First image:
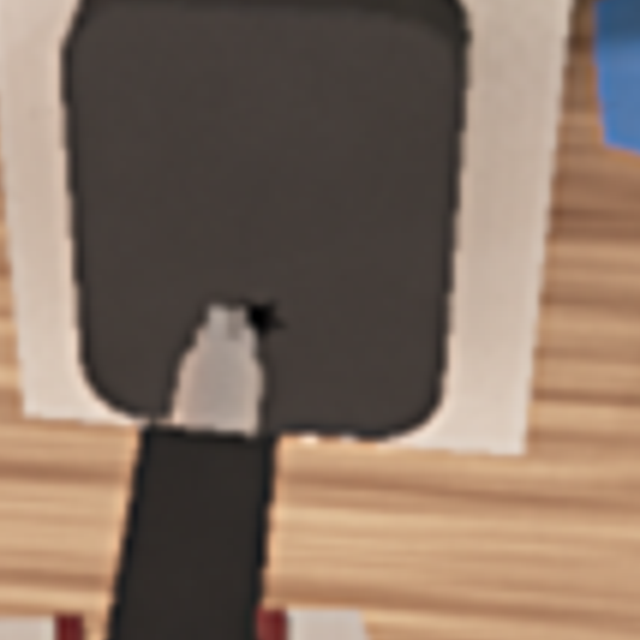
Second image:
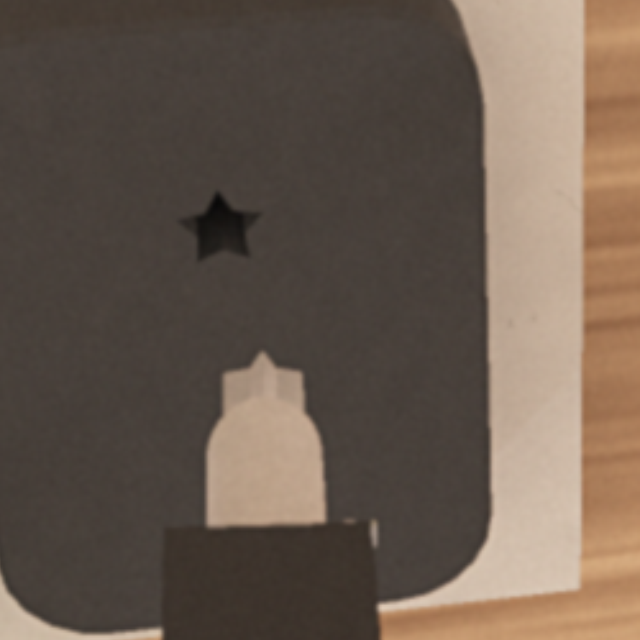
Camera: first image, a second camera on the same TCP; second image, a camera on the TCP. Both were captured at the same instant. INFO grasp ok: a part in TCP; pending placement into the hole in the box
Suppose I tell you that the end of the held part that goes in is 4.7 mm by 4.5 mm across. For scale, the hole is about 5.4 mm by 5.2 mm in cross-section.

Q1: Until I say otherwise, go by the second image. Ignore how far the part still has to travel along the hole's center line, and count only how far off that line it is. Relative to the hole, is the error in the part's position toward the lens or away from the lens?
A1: Away from the lens

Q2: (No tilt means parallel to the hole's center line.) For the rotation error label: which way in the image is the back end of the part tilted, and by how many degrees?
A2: Left, 2°

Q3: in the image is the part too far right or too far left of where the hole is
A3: too far right

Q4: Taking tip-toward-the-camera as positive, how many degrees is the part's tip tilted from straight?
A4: 2 degrees

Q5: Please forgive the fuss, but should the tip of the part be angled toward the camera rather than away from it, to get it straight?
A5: No

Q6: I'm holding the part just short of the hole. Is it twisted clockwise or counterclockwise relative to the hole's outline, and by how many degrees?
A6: Clockwise, 4 degrees.

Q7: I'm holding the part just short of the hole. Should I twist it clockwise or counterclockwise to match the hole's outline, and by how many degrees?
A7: Counterclockwise, 4 degrees.
